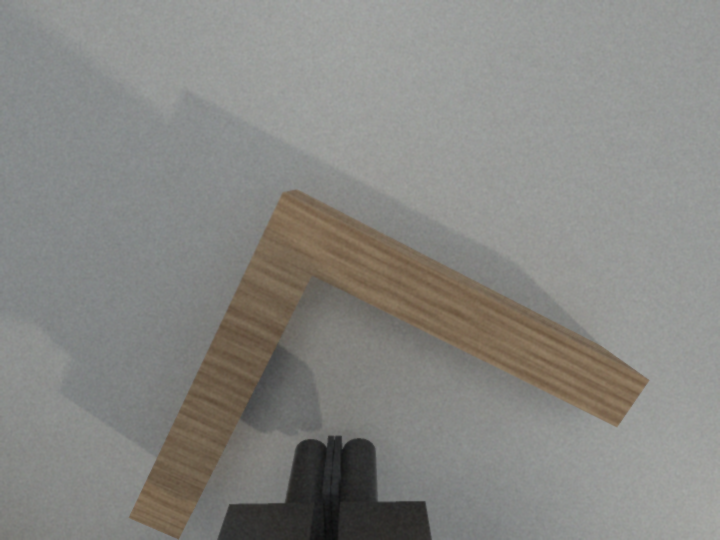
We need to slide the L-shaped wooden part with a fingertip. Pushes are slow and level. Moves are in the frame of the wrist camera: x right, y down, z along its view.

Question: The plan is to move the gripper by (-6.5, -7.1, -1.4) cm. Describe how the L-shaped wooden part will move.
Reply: It slides, and turns clockwise by about 45° (seen from above).

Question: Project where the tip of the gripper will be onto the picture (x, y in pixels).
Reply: (104, 233)

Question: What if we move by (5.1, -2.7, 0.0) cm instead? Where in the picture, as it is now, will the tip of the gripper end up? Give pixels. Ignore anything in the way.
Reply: (498, 379)

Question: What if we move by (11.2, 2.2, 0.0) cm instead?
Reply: (695, 537)
